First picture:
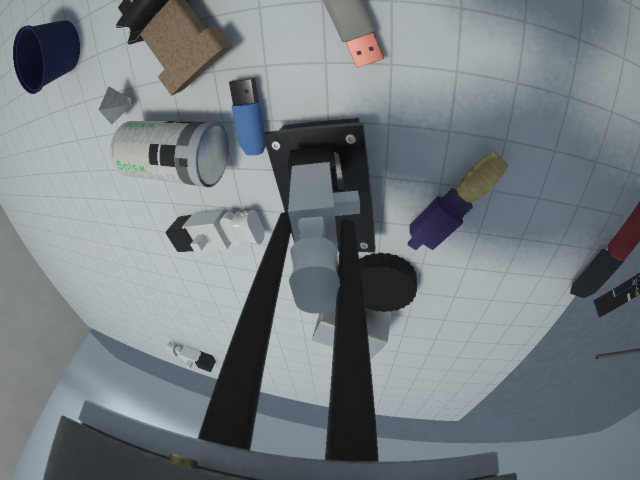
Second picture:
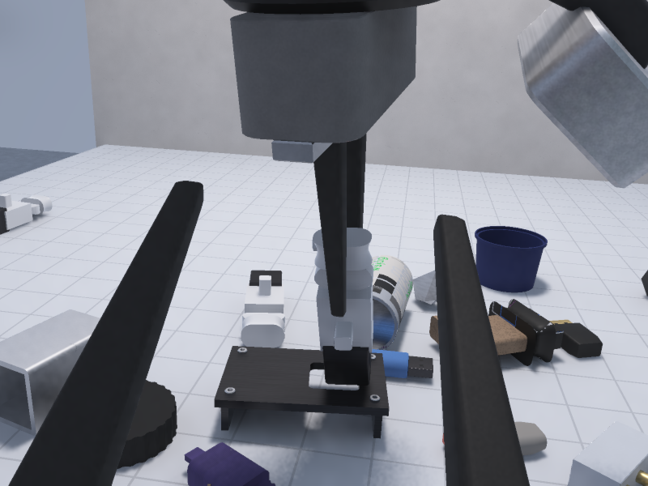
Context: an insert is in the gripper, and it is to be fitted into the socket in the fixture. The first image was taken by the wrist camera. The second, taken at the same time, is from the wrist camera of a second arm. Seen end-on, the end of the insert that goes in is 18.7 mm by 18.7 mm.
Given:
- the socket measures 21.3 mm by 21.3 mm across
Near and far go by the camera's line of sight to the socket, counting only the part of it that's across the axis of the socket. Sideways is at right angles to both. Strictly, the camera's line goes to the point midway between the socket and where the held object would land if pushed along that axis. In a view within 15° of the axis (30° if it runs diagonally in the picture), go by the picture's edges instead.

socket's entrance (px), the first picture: (318, 174)
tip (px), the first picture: (313, 165)
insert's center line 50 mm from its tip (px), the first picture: (315, 247)
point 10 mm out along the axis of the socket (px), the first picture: (313, 185)
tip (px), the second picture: (348, 369)
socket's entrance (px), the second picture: (334, 375)
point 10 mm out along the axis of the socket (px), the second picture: (335, 355)
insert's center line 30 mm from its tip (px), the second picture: (346, 315)
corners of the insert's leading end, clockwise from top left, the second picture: (330, 354), (370, 356), (368, 385), (326, 384)
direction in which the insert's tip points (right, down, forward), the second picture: [0.06, 0.84, 0.55]
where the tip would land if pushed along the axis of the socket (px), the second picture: (348, 375)
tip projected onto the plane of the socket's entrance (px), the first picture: (314, 162)

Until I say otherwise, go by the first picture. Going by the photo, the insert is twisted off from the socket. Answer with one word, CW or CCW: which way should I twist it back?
CCW

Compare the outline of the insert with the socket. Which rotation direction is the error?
Clockwise

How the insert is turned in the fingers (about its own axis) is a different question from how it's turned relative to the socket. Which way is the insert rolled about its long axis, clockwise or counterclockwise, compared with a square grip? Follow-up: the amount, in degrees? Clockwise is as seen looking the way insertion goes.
counterclockwise, 12°

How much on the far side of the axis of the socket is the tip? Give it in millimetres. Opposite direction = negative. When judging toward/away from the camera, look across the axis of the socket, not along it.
-5

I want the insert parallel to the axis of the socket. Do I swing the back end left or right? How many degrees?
left, 14°

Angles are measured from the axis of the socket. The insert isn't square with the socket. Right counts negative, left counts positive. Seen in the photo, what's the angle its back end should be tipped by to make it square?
14°

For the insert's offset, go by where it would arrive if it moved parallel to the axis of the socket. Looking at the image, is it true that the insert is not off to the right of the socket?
Yes

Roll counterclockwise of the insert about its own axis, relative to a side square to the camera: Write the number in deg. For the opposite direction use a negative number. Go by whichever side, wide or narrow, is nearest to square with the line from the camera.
5

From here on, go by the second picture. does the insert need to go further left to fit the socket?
yes
